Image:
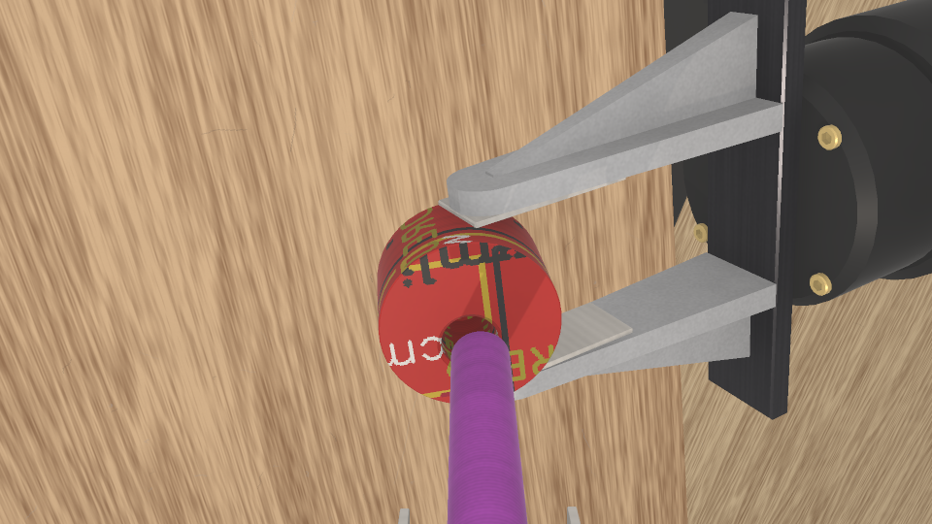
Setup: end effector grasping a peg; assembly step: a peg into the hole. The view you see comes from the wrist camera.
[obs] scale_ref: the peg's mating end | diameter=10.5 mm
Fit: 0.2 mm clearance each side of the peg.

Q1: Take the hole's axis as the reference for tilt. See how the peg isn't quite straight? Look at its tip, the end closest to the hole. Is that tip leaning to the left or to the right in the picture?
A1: Right
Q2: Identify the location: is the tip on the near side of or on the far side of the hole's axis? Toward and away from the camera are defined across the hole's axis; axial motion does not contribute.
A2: near side
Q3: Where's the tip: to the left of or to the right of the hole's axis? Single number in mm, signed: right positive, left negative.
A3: 1.3
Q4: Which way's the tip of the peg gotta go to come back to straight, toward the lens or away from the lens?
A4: Toward
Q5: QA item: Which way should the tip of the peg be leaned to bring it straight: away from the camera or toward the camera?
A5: The tip should be leaned 3° toward the camera.
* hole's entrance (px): (470, 343)
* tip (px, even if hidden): (480, 353)
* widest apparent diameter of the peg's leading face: 43 px
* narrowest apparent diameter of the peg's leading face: 37 px
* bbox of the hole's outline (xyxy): [441, 318, 499, 368]
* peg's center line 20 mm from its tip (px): (482, 415)
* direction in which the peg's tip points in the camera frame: [0.00, -0.39, 0.92]
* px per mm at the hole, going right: 5.4
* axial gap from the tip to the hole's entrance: 5.2 mm
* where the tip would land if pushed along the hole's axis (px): (476, 339)
